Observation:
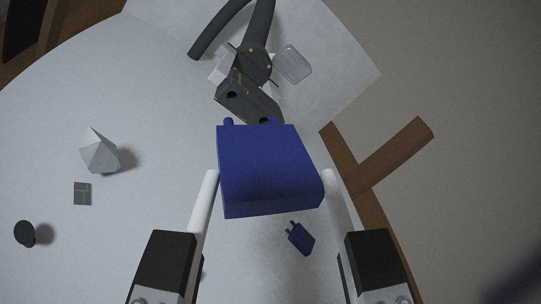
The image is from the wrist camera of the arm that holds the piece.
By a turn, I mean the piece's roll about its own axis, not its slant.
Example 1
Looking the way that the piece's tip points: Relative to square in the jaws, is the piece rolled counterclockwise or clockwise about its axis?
clockwise
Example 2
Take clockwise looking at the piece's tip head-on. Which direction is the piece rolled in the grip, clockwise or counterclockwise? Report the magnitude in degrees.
counterclockwise, 9.5 deg
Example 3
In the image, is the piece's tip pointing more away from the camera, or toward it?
away
